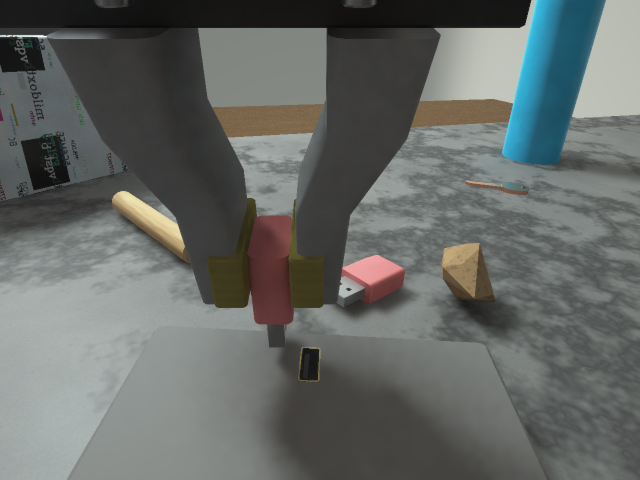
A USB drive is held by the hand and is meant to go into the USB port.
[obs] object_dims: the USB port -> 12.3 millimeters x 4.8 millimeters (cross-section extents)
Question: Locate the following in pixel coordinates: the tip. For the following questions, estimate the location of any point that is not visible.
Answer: [278, 331]
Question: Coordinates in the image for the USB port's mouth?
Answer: [309, 363]
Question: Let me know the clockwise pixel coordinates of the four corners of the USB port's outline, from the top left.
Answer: [302, 348], [319, 348], [317, 380], [299, 379]
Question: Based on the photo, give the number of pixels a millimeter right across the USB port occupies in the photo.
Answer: 3.7
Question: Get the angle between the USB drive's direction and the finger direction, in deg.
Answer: 0
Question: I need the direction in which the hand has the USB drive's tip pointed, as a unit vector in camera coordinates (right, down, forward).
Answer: [0.00, 0.81, 0.59]
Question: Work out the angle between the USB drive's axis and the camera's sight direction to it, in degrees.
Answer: 42
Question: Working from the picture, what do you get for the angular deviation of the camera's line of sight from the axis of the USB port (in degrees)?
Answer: 48
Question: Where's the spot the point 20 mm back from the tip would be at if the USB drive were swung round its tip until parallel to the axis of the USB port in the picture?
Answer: [278, 270]
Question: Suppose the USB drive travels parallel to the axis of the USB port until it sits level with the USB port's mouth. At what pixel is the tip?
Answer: [278, 343]
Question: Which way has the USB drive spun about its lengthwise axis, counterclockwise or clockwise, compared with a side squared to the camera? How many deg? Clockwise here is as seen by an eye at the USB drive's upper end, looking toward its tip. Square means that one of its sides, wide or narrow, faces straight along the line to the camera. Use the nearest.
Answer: 8° clockwise
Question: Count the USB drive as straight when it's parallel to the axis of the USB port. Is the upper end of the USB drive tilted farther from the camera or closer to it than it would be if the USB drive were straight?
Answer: closer
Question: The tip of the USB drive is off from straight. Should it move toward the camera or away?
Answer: toward
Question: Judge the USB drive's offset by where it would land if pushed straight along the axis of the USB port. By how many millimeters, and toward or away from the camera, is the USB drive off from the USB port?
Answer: 8.2 mm away from the camera.
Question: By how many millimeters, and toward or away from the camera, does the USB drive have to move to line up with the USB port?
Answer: 8.2 mm toward the camera.
